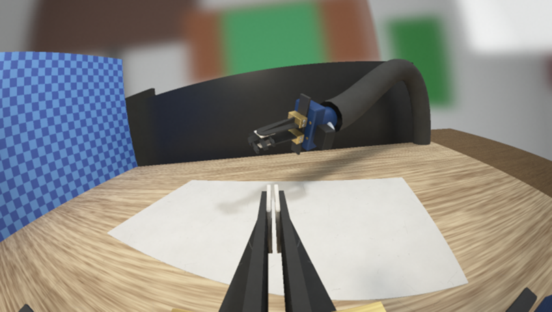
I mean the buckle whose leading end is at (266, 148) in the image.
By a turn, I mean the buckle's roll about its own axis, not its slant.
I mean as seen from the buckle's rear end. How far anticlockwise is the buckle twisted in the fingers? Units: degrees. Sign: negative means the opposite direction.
-19

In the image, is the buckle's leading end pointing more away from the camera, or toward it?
toward

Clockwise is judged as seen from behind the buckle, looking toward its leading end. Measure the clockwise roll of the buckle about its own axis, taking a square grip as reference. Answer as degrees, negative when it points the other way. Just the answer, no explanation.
+19

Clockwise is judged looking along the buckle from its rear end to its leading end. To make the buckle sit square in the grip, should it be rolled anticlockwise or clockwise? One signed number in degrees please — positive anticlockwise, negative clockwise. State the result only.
+19
